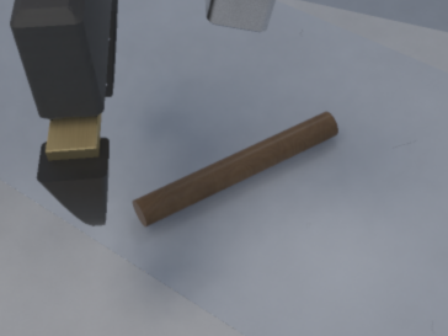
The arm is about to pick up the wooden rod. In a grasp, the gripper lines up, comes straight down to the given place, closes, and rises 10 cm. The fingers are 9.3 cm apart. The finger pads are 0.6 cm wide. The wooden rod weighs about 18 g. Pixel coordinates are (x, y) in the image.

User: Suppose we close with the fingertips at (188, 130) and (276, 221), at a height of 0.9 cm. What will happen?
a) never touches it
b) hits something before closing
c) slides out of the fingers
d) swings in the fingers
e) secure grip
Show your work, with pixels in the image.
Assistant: Way in: clear.
The fingers overlap it by 0.8 cm from their tips.
Width at the pads: 1.6 cm
Once gripped, the pads press on it about 5° from head-on.
Weight: about 18 g
Center of mass: (240, 166), 0.8 cm horizontally from the middle of where it's gripped
The pads can hold that.
Answer: e
